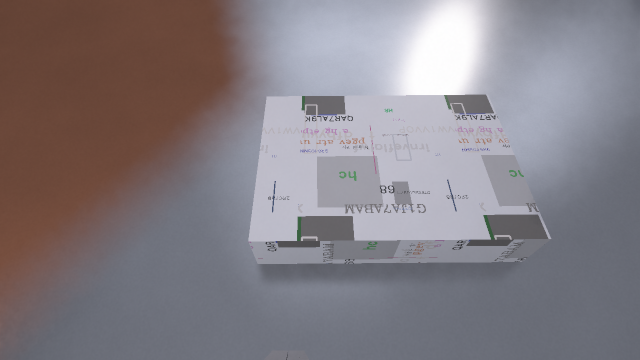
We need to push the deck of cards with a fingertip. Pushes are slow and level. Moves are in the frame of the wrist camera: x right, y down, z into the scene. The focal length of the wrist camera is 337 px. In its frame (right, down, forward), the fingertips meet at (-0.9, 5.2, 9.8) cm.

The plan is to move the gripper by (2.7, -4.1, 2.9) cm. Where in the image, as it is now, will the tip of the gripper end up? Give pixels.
(368, 207)

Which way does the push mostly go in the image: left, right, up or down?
up

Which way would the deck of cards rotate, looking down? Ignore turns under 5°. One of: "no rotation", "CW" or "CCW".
no rotation
